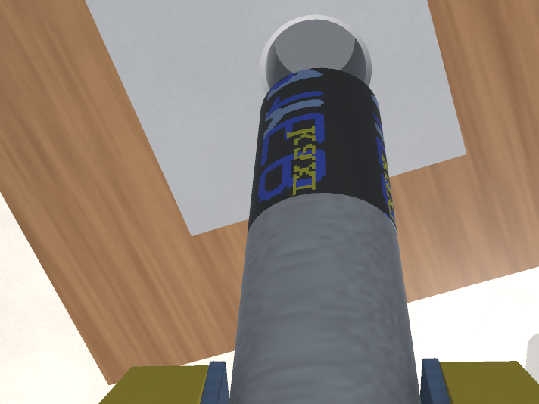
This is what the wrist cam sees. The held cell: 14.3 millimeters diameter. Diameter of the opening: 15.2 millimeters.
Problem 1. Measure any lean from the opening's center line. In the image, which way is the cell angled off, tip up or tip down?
Tip up
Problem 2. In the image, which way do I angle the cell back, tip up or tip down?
Tip down
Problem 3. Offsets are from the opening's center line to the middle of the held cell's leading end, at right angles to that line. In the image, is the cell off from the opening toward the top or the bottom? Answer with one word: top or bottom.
bottom
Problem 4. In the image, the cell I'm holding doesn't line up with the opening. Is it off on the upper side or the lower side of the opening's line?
lower
